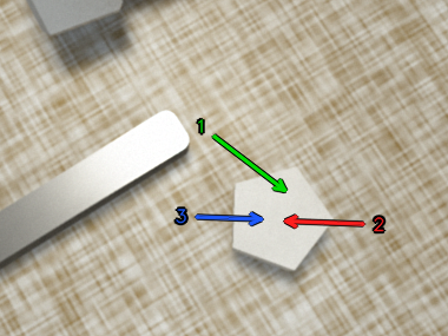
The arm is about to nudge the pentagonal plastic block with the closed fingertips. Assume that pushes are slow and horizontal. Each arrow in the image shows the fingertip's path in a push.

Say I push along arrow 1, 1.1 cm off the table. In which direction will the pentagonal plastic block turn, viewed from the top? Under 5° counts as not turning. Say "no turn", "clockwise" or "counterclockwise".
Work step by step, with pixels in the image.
The push goes from [214, 136] to [284, 190].
In the image, it goes mostly right.
The center of mass is at [276, 219].
The push's line passes above the center of mass.
Pushing right, above the center of mass, turns it clockwise.
Answer: clockwise
